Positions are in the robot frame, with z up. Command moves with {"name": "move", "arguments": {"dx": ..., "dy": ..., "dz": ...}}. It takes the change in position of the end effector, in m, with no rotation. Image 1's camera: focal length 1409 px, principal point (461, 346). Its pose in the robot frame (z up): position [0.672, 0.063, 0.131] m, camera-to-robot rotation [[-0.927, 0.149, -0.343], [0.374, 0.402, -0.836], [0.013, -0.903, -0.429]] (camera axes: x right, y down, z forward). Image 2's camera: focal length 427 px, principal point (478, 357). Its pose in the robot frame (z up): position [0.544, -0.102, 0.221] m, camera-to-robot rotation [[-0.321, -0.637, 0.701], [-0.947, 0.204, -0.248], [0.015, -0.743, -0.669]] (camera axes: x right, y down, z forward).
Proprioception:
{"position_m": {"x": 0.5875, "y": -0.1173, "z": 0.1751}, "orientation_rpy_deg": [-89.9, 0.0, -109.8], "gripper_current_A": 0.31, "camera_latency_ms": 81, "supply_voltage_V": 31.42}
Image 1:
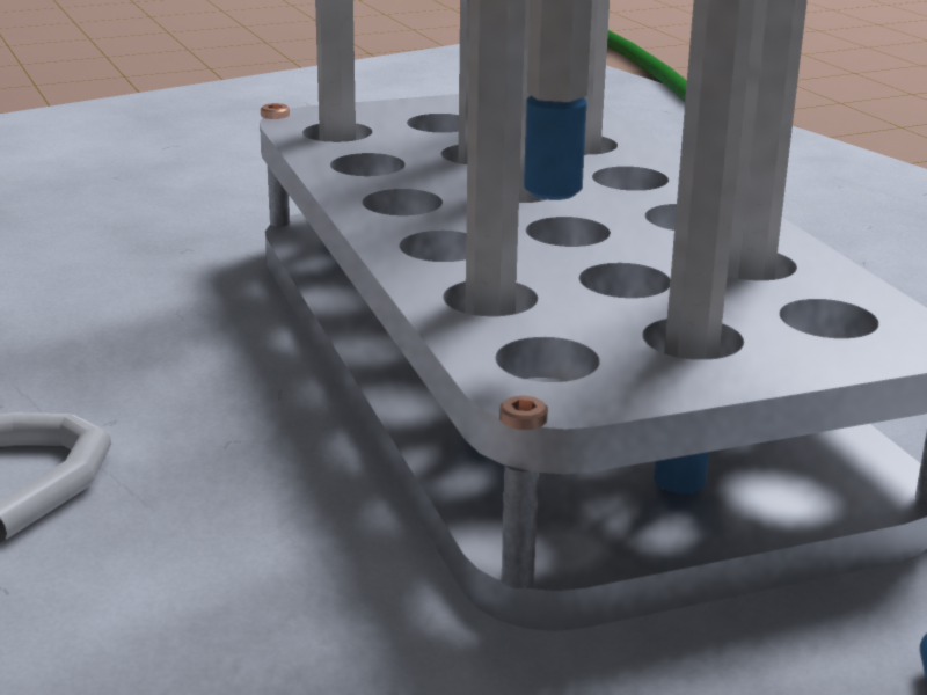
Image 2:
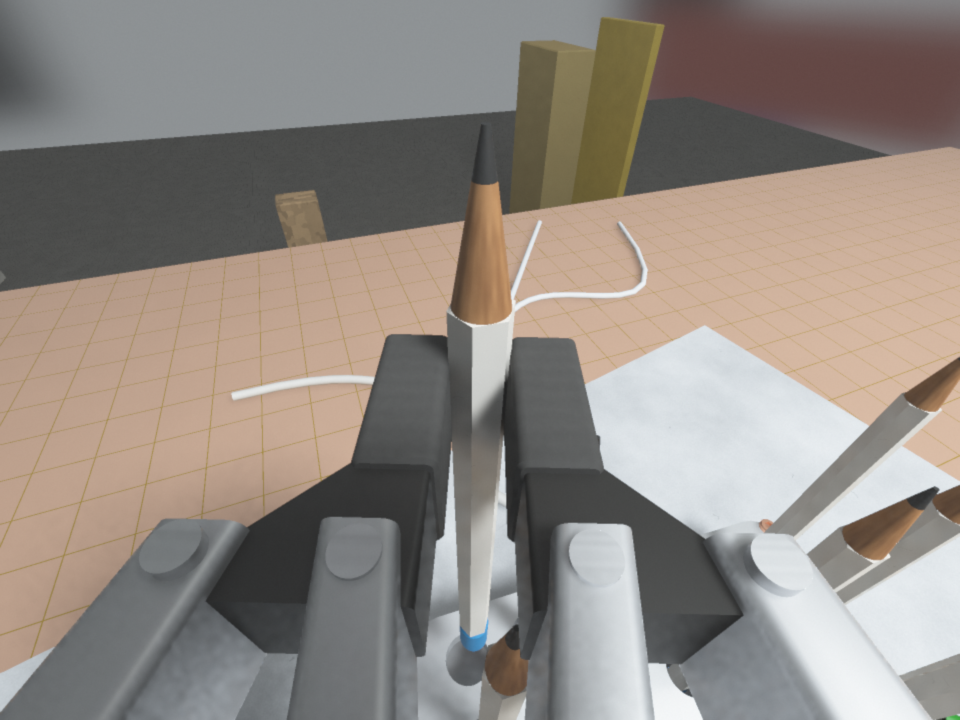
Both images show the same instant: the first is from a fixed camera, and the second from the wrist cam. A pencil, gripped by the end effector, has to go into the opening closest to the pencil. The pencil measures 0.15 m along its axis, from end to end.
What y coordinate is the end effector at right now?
-0.1173
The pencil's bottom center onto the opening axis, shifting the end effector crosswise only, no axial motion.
{"name": "move", "arguments": {"dx": 0.0005, "dy": 0.0017, "dz": 0.0000}}
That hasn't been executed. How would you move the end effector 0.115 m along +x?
{"name": "move", "arguments": {"dx": 0.1150, "dy": 0.0000, "dz": 0.0000}}
